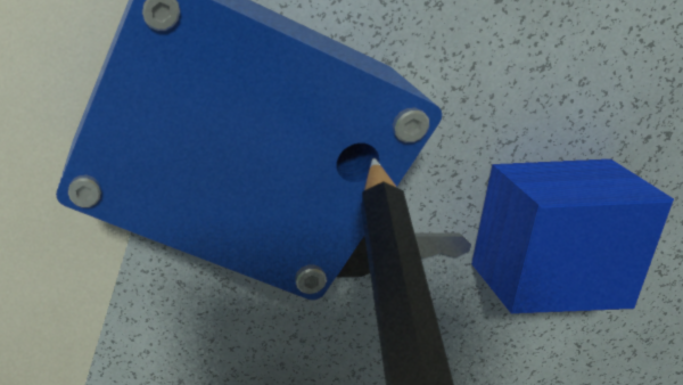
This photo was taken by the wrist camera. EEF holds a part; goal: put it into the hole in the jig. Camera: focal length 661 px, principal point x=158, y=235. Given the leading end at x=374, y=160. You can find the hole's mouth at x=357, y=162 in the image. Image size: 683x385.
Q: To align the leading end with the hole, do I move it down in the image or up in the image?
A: Down
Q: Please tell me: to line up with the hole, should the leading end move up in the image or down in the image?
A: Down
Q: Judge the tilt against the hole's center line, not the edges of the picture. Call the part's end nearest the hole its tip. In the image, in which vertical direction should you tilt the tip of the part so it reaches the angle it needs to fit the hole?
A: Down
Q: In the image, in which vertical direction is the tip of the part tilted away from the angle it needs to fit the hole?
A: Up
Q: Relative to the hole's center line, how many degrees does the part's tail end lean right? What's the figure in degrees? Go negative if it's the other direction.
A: -11
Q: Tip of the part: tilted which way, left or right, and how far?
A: 11° to the right
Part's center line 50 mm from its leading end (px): x=405, y=319
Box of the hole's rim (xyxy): [336, 142, 379, 182]
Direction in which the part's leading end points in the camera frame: [0.18, -0.53, 0.83]
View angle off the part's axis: 27°
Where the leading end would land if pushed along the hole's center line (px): x=368, y=152
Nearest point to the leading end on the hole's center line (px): x=363, y=171
